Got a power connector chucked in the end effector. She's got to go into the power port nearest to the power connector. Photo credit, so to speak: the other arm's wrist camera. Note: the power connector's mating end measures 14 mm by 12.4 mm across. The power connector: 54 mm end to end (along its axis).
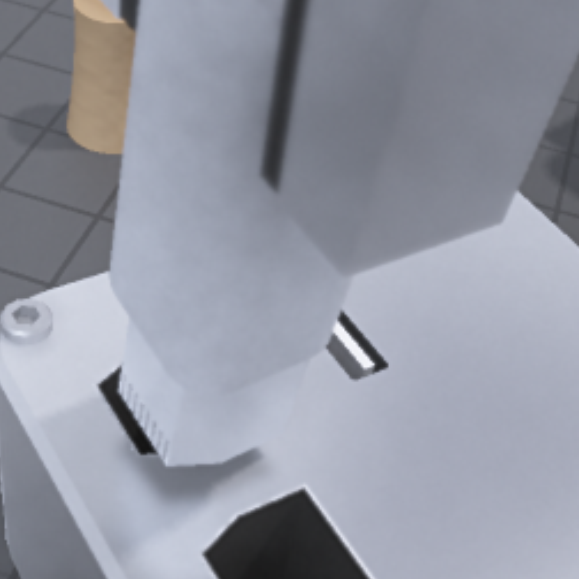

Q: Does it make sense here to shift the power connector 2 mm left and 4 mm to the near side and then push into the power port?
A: No. That move goes the wrong way. Tilt the power connector's rear end 4 deg left and 6 deg to the far side, pivoting on its tip. Roll it 3 deg clockwise, as seen from its rear end. Move the power connector 2 mm left and 4 mm to the far side. Then push it straight in.
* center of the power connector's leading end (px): [194, 406]
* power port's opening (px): [173, 398]
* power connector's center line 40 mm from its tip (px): [266, 111]
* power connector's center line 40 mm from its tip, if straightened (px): [231, 70]
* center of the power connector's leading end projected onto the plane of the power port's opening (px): [192, 429]
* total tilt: 8 deg
